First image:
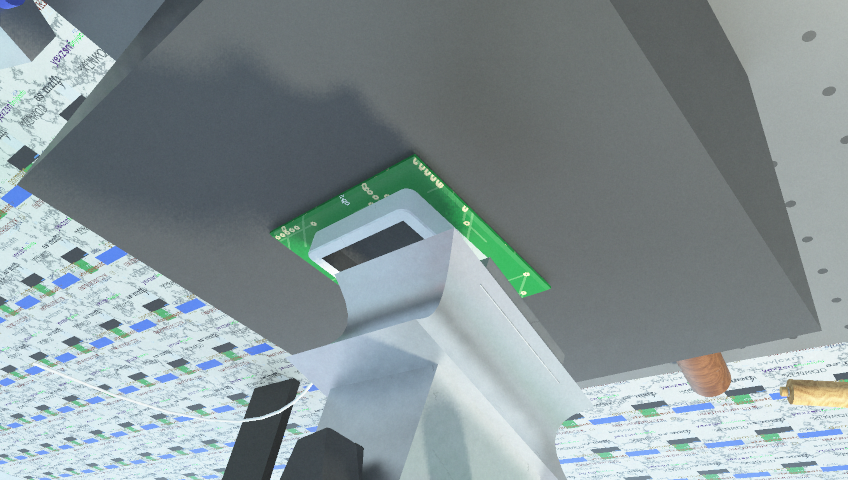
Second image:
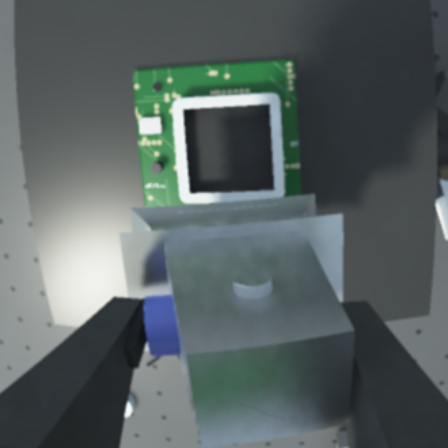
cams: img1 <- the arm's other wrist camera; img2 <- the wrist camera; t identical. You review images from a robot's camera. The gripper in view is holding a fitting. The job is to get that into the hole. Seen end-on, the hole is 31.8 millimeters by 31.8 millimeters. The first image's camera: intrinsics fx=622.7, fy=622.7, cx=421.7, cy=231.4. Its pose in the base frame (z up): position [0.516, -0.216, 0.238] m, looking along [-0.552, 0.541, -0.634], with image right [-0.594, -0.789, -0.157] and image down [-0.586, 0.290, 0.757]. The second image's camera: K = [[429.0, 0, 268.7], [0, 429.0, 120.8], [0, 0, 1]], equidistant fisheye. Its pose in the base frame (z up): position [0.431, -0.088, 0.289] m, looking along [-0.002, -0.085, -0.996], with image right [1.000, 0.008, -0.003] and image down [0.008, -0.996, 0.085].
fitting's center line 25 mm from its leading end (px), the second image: (235, 279)
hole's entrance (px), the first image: (399, 271)
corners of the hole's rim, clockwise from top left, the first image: (321, 258), (403, 220), (477, 285), (395, 313)
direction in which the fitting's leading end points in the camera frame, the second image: [-0.20, -0.05, 0.98]
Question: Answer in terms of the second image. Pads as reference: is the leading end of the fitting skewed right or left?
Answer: left
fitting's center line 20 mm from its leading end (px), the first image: (448, 389)
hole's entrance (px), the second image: (228, 149)
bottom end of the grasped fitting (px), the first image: (472, 319)
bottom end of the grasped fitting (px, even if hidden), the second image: (225, 248)
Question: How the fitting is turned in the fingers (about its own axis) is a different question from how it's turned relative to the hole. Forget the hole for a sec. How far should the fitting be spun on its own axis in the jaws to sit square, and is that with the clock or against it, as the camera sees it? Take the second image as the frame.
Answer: 2 degrees with the clock
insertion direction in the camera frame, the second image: [0.00, -0.08, 1.00]
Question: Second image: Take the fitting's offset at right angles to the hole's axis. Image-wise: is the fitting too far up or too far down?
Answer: Too far down
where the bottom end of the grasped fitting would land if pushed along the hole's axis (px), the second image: (231, 224)
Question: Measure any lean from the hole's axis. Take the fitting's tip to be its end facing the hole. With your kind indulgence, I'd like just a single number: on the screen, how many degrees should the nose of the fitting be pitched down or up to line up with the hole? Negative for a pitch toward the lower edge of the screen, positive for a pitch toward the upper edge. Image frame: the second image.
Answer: +2°
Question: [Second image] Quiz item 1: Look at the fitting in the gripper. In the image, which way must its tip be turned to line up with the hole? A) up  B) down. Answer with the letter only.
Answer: A
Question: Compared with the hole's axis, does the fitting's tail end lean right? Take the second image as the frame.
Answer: yes
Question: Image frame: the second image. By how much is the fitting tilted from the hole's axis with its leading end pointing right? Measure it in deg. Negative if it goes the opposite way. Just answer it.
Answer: -12
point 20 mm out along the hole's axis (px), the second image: (222, 159)
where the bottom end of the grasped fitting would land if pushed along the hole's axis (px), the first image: (482, 241)
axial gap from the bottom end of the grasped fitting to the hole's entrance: 23.8 mm
